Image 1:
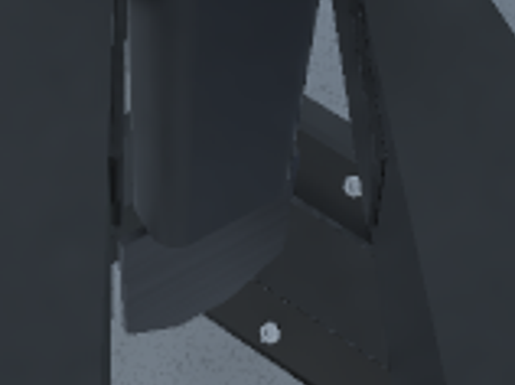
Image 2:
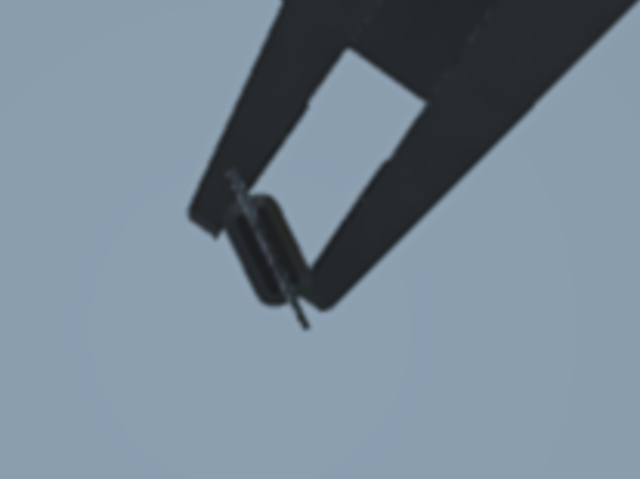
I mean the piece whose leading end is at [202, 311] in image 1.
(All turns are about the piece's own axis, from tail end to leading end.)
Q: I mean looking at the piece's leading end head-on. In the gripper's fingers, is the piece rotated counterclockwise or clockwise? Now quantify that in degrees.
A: clockwise, 29°
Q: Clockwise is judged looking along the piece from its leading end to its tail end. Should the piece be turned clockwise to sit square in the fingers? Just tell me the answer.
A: no
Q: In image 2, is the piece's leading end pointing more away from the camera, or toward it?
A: toward
